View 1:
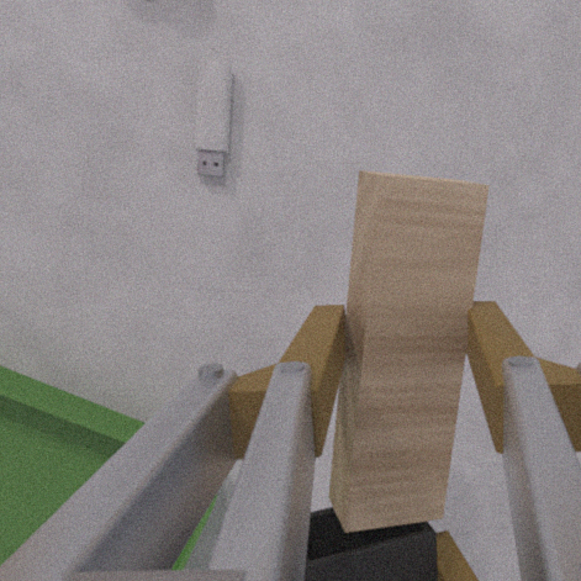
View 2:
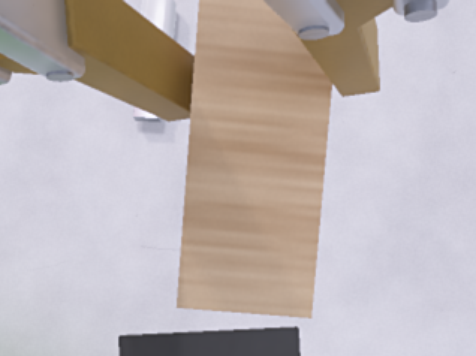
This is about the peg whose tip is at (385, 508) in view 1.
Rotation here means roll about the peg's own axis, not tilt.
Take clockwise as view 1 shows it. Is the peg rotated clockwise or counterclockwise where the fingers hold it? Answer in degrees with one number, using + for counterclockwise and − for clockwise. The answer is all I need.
22
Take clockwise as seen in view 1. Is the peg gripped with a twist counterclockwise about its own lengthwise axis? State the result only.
yes
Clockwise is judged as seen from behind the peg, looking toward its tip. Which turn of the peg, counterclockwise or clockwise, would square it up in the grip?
clockwise
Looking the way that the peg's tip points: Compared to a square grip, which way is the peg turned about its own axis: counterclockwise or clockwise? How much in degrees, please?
counterclockwise, 22°
